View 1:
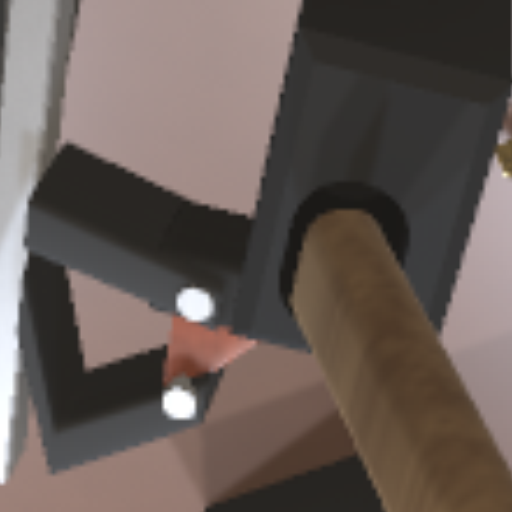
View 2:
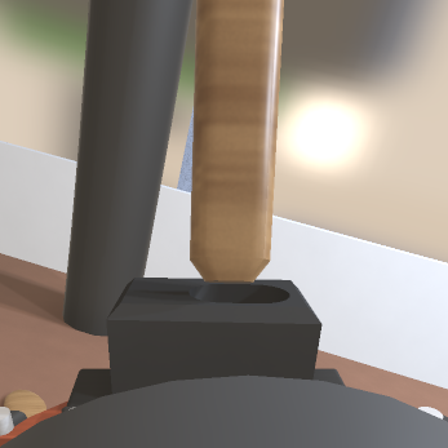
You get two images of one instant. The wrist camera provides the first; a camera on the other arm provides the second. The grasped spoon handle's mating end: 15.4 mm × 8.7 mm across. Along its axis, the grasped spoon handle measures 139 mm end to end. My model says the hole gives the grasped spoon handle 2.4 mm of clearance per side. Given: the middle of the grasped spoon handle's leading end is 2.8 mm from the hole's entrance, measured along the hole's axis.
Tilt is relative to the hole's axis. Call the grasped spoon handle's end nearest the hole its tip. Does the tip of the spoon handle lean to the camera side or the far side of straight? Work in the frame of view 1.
It leans to the camera side, by 2.4°.
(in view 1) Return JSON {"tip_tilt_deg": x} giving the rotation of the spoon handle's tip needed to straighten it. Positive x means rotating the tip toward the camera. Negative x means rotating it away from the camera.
{"tip_tilt_deg": -2.4}
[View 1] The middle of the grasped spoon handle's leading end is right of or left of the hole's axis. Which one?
Left
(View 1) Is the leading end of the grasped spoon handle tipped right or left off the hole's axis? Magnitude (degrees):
Left, 19.7°
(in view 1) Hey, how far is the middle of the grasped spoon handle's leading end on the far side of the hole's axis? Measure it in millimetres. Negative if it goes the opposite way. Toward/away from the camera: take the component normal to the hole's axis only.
-2.5
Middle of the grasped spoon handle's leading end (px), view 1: (325, 250)
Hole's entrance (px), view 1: (343, 260)
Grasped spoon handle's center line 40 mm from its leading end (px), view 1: (435, 467)
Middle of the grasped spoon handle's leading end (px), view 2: (228, 281)
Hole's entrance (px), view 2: (239, 293)
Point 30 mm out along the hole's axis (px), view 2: (250, 117)
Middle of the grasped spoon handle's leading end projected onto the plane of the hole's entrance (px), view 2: (228, 296)
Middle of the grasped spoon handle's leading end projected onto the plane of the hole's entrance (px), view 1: (327, 238)
